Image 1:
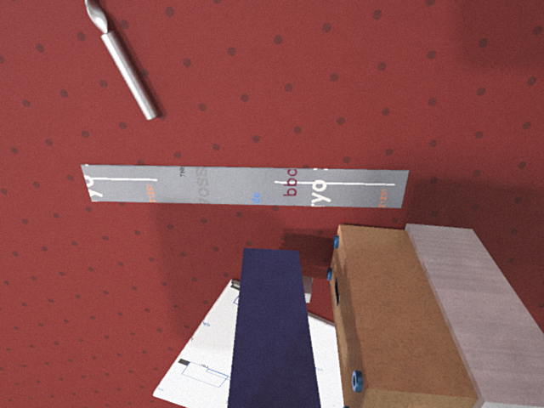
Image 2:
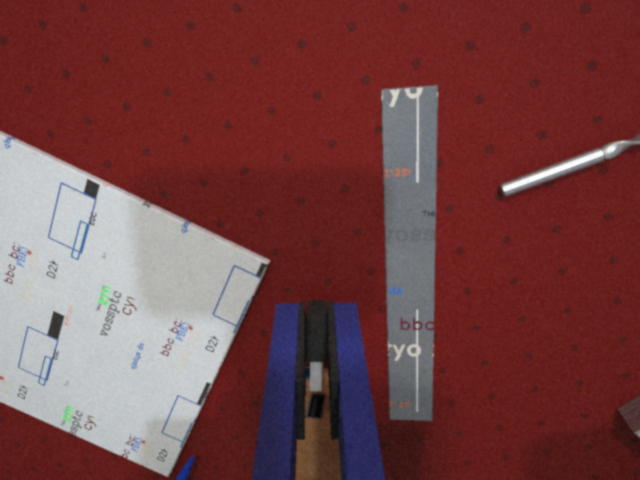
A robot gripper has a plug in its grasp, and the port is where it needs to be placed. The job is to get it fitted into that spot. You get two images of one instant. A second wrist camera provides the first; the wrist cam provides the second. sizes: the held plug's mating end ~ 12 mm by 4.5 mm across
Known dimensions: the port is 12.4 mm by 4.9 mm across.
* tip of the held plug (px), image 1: (311,289)
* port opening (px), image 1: (337,291)
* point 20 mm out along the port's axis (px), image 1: (289,287)
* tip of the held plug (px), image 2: (315,382)
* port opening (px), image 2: (316,405)
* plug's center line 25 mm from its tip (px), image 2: (317,318)
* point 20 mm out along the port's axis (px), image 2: (316,360)
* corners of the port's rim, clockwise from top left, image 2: (312,393), (324,394), (320,418), (307,416)
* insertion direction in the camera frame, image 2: [0.00, 0.93, 0.36]
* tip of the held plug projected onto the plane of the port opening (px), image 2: (315,405)
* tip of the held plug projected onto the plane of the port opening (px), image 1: (336,292)

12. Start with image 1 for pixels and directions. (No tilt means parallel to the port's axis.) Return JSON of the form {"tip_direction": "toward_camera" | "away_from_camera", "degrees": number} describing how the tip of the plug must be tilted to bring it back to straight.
{"tip_direction": "away_from_camera", "degrees": 5.2}

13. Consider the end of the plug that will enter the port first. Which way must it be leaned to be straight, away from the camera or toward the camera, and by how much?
Away from the camera, 5.2°

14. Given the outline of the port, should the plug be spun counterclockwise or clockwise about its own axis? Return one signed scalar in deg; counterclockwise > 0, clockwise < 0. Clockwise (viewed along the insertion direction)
-7.9

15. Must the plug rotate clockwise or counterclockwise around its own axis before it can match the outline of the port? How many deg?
clockwise, 7.9°
